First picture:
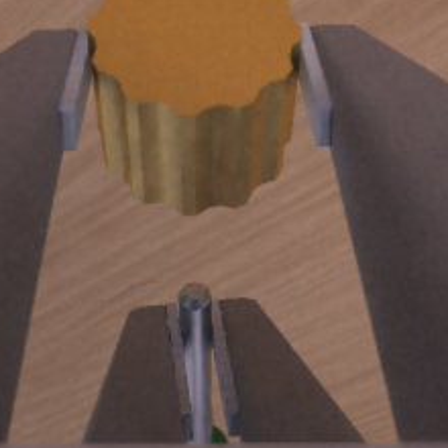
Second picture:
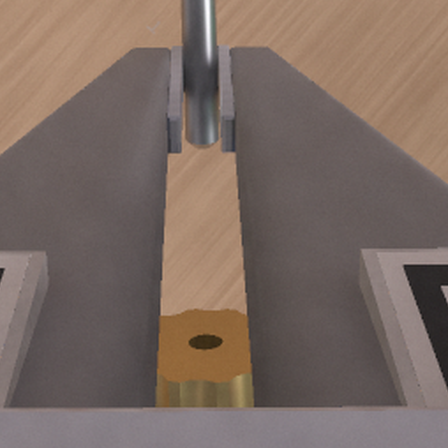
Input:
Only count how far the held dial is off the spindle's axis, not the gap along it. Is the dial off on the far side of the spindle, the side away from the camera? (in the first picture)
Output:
Yes
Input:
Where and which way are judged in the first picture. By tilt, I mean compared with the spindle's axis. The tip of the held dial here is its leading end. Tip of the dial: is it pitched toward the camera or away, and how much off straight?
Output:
Away, 10°
